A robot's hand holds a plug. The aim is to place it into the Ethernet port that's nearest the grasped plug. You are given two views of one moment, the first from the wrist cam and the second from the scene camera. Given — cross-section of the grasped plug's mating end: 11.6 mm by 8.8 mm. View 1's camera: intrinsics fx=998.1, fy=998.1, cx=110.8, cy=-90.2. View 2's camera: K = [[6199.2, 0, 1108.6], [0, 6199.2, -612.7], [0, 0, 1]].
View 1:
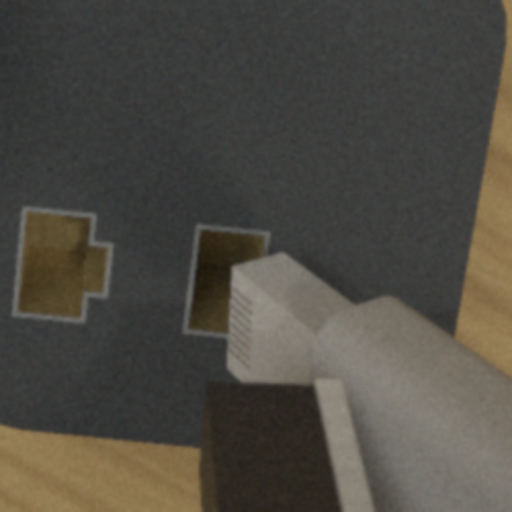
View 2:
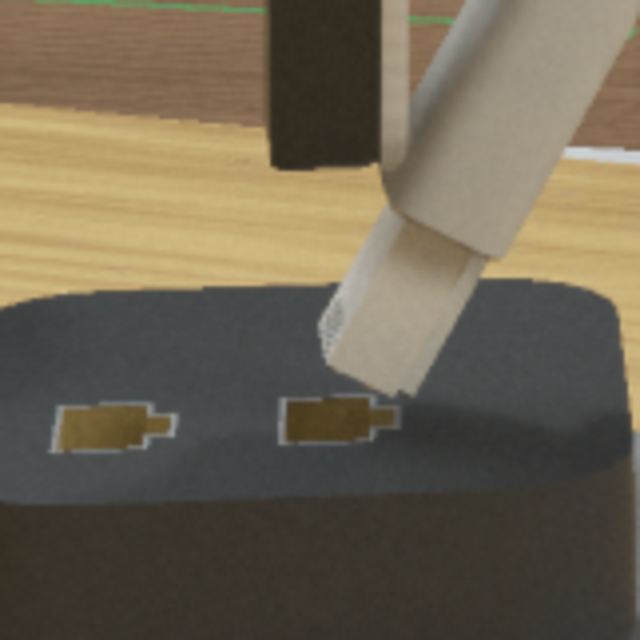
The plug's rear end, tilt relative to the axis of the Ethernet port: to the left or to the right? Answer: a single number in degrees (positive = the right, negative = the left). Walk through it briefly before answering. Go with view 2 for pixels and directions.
Tip at (354, 363)
30 mm back along its center line: (521, 63)
If it were straight, that would be at (348, 26)
The difference has a component of 172.5 px to the right
At about 11.64 px/mm, that's 172.5 / 11.64 = 14.8 mm
Its rear end leans asin(14.8 / 30) = 30° that way, so its tip points to the left
So: +30
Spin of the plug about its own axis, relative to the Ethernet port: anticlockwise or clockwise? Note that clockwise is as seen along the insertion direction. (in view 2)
anticlockwise
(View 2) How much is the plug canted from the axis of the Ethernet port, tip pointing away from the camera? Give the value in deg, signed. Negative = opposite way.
-1
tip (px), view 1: (253, 308)
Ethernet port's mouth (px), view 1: (226, 282)
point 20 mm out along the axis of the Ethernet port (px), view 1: (247, 399)
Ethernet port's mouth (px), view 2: (327, 420)
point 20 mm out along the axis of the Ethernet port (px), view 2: (322, 196)
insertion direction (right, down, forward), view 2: [0.00, 0.99, 0.14]
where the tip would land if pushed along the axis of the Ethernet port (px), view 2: (355, 418)
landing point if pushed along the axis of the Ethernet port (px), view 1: (248, 283)
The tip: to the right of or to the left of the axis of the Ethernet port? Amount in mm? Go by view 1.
right, 2.4 mm
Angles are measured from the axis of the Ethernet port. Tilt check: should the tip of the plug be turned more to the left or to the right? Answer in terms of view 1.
right
